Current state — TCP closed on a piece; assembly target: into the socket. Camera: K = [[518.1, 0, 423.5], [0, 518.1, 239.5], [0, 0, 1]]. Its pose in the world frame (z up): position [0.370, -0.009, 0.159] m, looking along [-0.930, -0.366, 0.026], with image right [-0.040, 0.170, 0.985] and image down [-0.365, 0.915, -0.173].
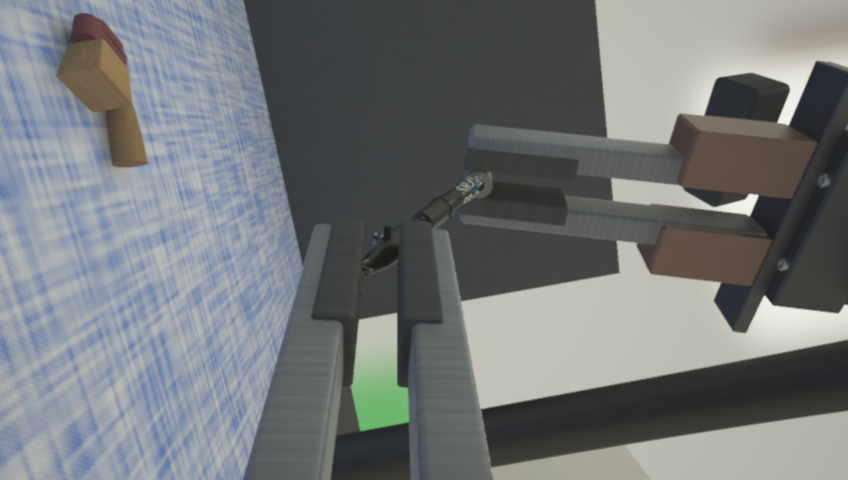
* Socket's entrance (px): x=478, y=185
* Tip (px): x=477, y=180
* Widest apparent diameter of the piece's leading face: 11 px
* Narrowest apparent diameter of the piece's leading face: 10 px
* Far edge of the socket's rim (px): x=478, y=191
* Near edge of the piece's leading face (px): x=477, y=175
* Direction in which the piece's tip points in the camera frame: [0.48, -0.40, 0.78]
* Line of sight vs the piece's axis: 30°
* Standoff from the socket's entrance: 3.4 mm
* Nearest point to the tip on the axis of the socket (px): x=478, y=189
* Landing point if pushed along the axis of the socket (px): x=477, y=176
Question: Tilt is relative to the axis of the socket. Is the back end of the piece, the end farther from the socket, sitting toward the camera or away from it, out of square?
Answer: Toward the camera
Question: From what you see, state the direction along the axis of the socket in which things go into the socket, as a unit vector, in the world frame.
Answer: [-0.63, -0.75, 0.17]
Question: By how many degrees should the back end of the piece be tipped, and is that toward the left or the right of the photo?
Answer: 24°, toward the right.
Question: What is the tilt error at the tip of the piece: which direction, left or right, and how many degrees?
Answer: Right, 24°
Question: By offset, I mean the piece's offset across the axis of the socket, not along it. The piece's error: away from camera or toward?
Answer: Toward the camera.
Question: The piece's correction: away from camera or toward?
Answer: Away from the camera.
